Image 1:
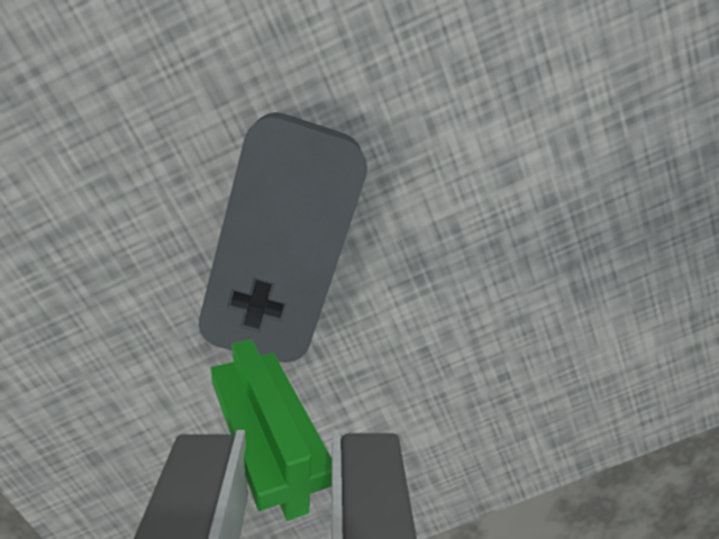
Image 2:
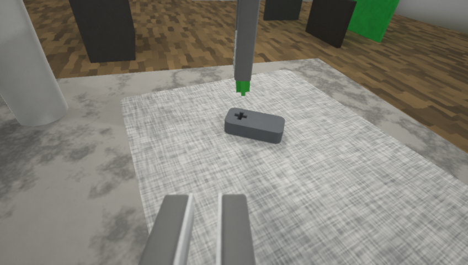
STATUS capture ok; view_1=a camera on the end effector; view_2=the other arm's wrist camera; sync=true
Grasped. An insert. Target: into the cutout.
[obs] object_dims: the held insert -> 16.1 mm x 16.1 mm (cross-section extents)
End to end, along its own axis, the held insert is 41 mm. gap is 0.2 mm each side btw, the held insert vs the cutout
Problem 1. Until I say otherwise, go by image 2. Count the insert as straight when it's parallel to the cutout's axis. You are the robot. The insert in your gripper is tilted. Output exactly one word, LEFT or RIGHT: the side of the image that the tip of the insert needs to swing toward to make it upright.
LEFT
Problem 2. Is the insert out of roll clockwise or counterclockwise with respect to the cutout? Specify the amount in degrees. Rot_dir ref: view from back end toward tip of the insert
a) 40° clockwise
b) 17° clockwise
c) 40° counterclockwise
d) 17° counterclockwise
d
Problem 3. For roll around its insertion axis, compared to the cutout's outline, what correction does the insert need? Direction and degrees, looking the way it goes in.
Clockwise 17°
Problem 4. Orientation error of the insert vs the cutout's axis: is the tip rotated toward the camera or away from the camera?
away
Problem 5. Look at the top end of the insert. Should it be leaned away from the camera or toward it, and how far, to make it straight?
Away from the camera, 22 degrees
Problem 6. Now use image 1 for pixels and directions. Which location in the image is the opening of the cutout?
(257, 305)
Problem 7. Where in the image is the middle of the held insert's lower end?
(242, 366)
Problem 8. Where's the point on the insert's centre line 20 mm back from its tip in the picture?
(266, 418)
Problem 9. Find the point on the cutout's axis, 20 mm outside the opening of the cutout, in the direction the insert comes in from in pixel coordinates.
(249, 335)
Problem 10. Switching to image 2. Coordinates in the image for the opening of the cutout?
(240, 115)
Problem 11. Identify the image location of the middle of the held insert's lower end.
(242, 90)
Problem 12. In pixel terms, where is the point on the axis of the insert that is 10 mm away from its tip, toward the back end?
(242, 85)
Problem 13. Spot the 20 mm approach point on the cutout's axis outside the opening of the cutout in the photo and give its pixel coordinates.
(241, 102)
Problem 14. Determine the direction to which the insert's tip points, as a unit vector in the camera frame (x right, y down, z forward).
[0.04, 0.49, 0.87]
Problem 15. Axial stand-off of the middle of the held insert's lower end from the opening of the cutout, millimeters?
36.7 mm
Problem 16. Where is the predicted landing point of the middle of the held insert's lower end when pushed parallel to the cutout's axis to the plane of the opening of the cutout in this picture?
(240, 115)
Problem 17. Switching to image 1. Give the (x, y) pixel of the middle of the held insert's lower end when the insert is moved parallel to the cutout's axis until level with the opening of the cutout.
(257, 305)
